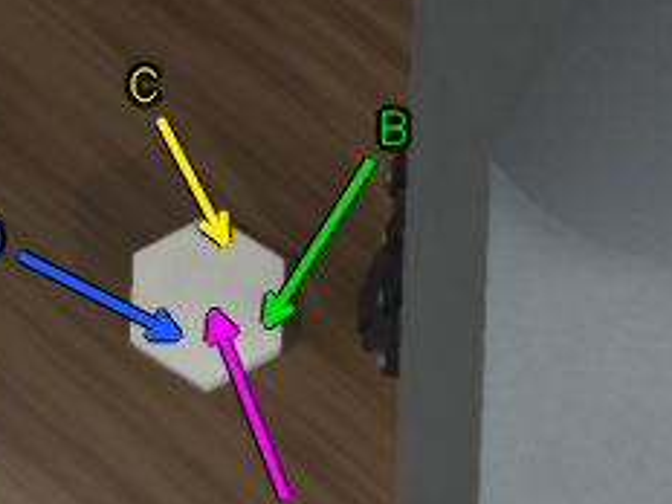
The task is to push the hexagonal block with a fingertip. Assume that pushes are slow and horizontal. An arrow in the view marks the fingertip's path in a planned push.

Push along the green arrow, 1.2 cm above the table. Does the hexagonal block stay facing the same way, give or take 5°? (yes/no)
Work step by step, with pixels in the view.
The push goes from (369, 162) to (267, 322).
In the view, it goes mostly down.
The center of mass is at (208, 305).
The push's line passes right of the center of mass.
Pushing down, right of the center of mass, turns it clockwise.
Answer: no
